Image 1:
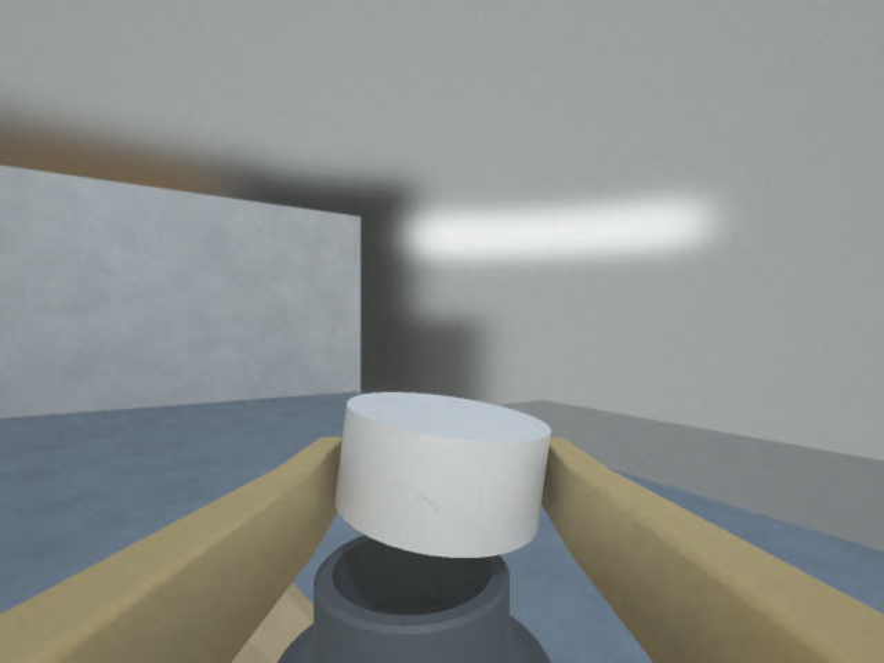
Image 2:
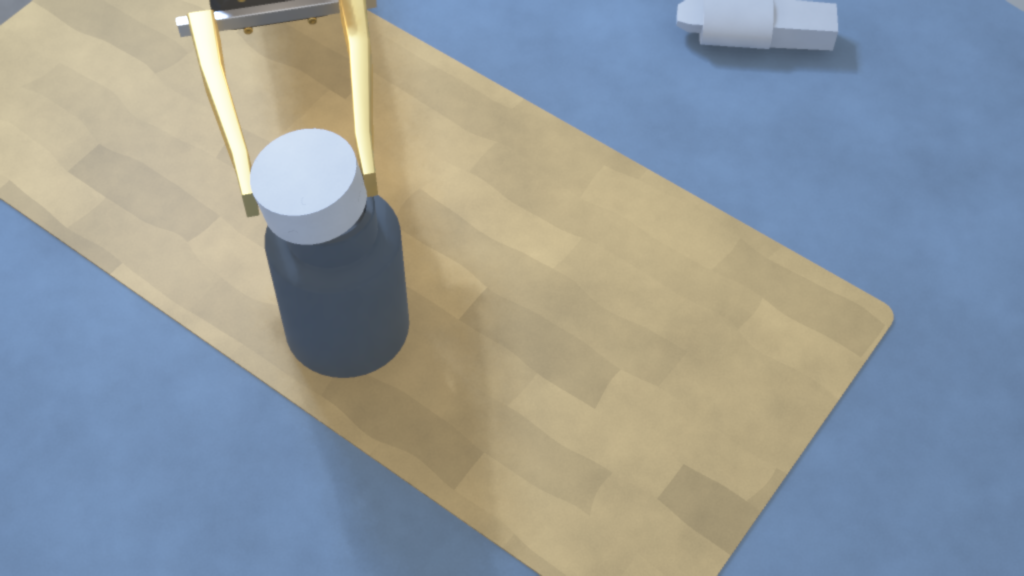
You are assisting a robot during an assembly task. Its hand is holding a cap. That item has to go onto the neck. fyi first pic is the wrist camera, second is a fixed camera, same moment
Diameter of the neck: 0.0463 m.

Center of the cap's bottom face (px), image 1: [436, 505]
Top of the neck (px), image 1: [413, 566]
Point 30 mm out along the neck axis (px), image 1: [413, 442]
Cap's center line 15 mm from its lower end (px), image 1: [444, 447]
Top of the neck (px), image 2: [327, 206]
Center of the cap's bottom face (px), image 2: [315, 201]
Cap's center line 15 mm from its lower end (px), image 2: [307, 182]
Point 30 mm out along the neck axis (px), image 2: [321, 168]
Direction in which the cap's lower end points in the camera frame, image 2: [0.12, 0.54, 0.84]
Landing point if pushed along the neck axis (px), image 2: [317, 216]
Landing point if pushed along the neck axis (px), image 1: [436, 555]
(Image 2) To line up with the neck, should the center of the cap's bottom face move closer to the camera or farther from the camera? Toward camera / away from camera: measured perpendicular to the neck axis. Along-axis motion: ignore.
Farther
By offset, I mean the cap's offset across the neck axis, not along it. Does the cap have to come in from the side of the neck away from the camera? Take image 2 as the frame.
No
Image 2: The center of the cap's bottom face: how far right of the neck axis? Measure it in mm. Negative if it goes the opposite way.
-5.5
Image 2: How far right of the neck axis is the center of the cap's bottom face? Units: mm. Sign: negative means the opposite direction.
-5.5
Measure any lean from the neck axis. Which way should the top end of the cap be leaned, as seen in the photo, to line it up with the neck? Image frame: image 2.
Right
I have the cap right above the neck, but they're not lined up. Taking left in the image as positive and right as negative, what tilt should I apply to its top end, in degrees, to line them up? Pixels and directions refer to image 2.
-8°
